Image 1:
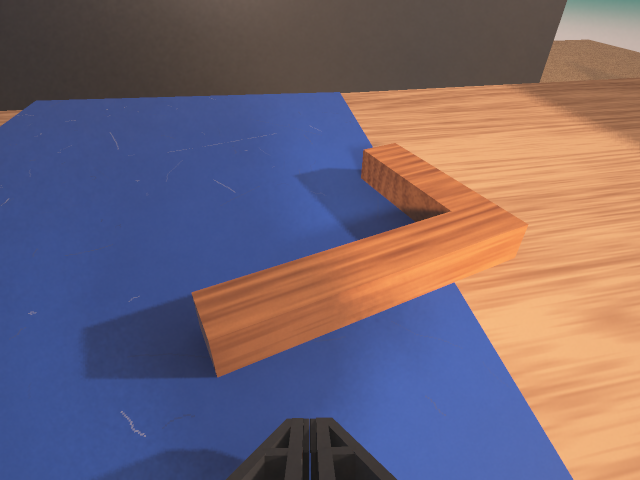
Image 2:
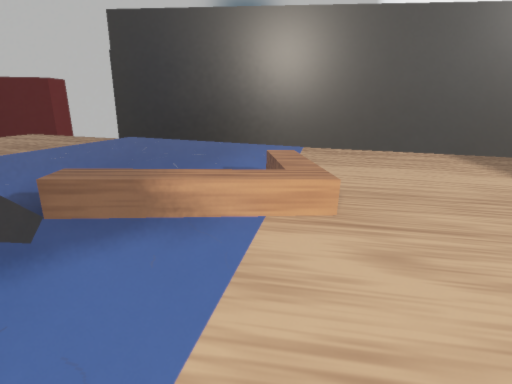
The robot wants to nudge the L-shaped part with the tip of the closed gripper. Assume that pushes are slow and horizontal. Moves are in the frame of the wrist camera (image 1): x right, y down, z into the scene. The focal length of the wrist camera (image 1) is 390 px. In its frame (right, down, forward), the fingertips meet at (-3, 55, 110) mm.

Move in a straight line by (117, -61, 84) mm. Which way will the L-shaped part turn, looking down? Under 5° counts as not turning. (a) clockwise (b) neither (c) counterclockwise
b

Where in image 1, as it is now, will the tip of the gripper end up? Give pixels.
(548, 227)
